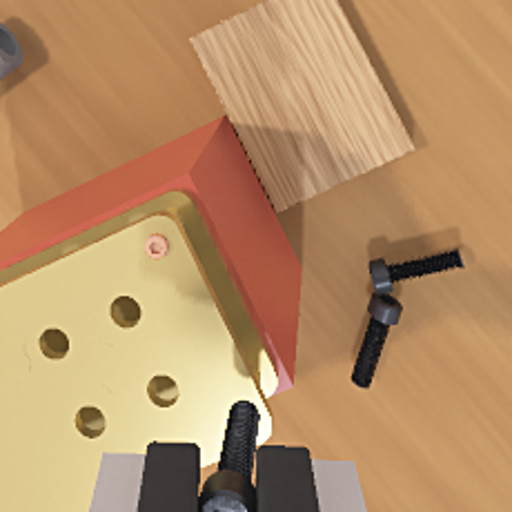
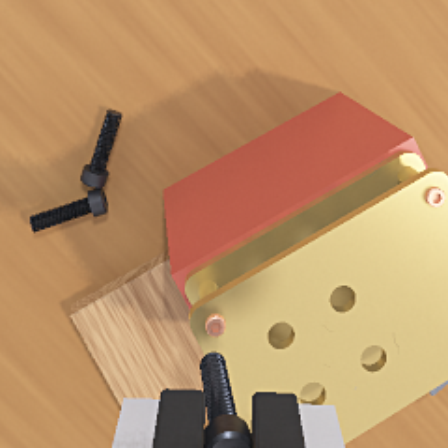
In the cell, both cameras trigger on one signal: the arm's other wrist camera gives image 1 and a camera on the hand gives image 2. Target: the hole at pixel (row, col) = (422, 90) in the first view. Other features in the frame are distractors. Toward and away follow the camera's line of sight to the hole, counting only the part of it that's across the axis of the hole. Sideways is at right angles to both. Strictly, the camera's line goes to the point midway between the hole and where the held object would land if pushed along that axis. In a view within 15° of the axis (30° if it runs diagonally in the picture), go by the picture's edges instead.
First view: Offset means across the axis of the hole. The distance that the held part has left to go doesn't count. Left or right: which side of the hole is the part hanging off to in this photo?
right
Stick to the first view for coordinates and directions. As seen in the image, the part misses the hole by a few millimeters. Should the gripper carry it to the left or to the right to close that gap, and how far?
To the left, 27.5 mm
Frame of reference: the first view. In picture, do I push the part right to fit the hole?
No
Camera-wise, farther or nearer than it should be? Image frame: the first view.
Nearer
